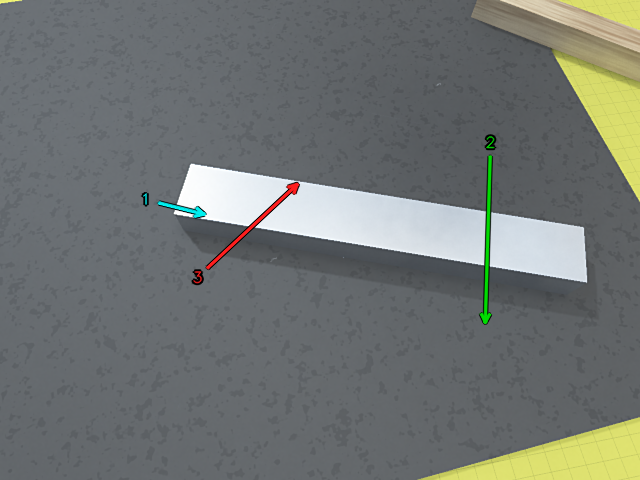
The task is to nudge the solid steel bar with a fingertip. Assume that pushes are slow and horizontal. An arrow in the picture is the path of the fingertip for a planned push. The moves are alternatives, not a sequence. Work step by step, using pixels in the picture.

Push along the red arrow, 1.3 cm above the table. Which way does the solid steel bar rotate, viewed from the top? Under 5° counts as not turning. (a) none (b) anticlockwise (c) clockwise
Center of mass: (377, 228)
Path: (207, 267) to (297, 184)
Looking along the push, its line passes 5.7 cm left of the center of mass.
Pushing on the left turns it clockwise.
Answer: c

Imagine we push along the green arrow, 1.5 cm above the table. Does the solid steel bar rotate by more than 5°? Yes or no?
Center of mass: (377, 228)
Path: (490, 156) to (485, 322)
Looking along the push, its line passes 6.6 cm left of the center of mass.
Pushing on the left turns it clockwise.
Answer: Yes
